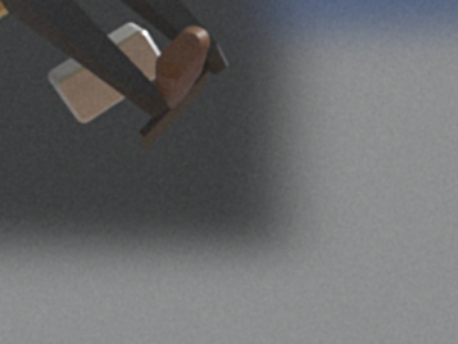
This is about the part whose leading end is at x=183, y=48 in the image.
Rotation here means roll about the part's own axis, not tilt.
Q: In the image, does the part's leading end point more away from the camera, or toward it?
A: toward

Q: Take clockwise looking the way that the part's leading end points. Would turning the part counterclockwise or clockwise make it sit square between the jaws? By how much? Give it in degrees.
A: counterclockwise, 11°
